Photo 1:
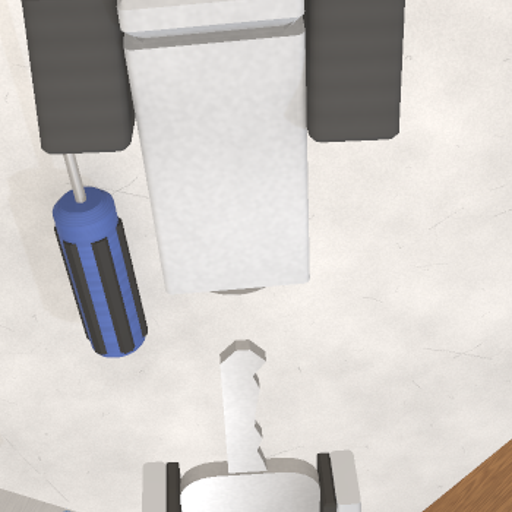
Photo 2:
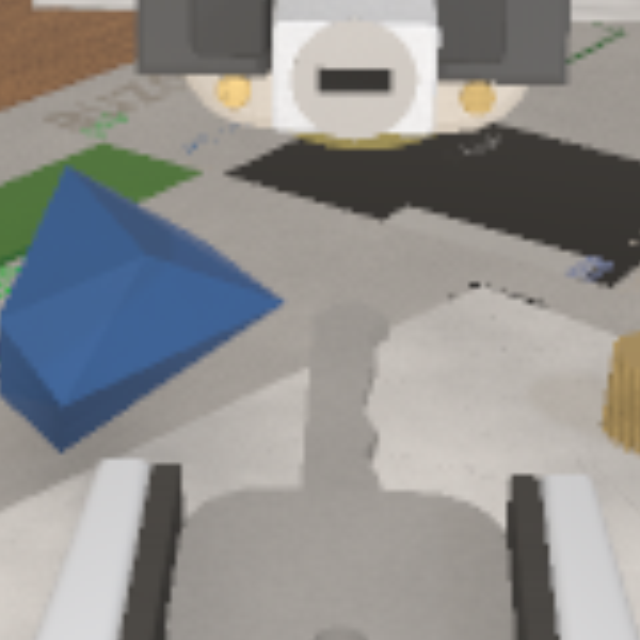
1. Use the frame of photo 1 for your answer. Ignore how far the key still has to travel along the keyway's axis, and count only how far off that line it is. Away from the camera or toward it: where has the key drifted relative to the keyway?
Away from it

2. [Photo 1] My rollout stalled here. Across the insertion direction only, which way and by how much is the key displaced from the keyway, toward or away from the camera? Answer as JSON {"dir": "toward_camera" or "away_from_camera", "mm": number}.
{"dir": "away_from_camera", "mm": 11}

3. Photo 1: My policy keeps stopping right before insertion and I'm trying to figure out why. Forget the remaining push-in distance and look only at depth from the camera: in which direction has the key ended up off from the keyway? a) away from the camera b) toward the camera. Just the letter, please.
a

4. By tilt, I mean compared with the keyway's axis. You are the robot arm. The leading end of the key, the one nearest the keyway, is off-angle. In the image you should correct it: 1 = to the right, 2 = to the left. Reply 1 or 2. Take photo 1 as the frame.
2

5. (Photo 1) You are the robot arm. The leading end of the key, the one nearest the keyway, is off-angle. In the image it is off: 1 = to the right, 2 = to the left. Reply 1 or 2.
1
